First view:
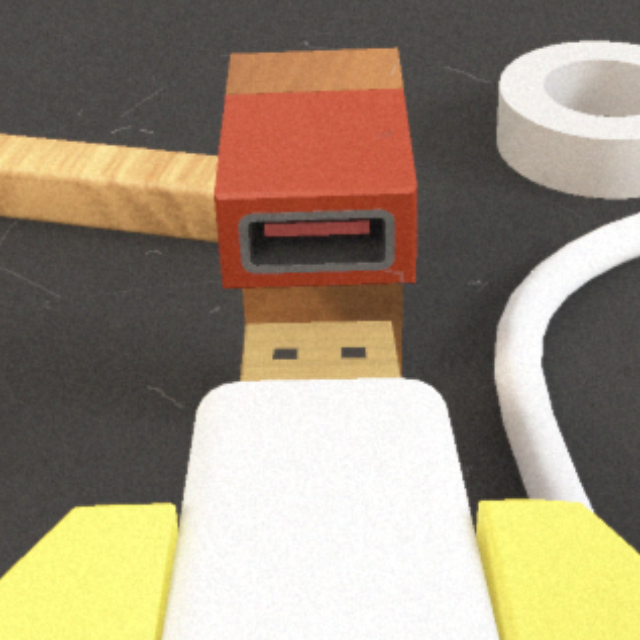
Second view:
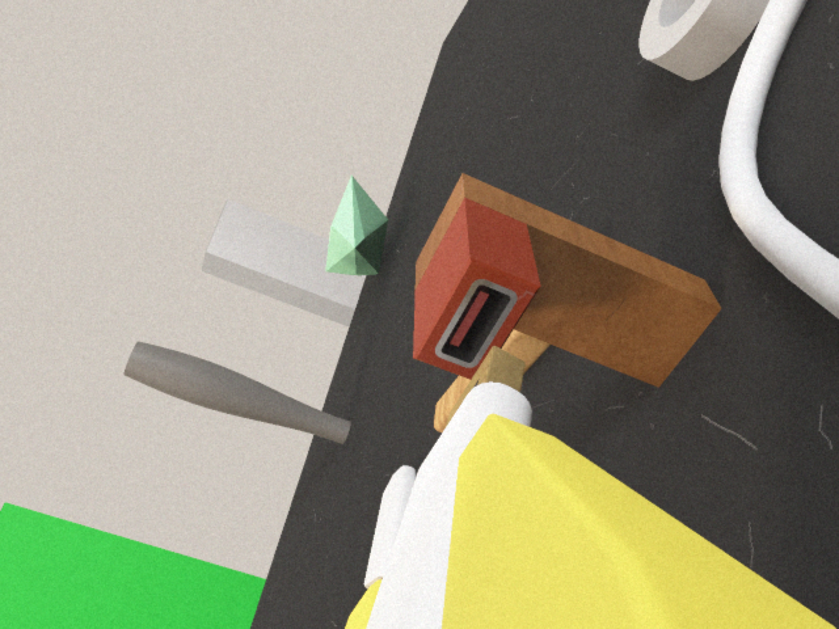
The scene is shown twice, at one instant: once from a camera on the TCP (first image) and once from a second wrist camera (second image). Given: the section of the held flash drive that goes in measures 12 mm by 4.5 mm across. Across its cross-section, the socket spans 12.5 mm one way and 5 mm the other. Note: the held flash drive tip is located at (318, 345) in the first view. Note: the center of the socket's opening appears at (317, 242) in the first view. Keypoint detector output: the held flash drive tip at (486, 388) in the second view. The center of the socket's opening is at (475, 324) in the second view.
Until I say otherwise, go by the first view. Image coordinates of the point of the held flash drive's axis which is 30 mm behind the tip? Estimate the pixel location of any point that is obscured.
(327, 578)

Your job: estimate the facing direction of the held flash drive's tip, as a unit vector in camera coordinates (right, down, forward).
[0.00, -0.35, 0.94]

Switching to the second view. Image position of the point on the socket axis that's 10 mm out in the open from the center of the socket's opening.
(478, 367)

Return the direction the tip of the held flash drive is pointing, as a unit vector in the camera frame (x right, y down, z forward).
[0.20, -0.45, 0.87]

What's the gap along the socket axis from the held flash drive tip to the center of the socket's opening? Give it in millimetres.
13.7 mm

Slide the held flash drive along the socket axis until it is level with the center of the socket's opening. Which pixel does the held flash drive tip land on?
(480, 327)

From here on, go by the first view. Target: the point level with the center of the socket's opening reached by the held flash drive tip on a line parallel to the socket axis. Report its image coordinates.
(317, 249)

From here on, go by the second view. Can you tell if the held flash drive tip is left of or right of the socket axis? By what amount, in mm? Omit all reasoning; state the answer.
right, 0.7 mm

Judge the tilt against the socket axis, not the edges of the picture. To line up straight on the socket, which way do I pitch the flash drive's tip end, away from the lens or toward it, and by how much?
Toward the lens, 7.4°

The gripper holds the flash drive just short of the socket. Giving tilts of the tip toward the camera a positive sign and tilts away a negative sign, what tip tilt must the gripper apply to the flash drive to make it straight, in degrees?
+7.4°

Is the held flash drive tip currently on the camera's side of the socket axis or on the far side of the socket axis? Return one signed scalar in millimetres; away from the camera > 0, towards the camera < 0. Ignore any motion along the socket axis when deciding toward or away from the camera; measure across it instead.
+0.4

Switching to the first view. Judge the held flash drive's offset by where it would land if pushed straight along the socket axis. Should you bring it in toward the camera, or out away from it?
In toward the camera

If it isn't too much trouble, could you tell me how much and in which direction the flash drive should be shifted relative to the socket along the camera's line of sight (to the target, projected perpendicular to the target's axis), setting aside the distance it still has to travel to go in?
0.9 mm toward the camera
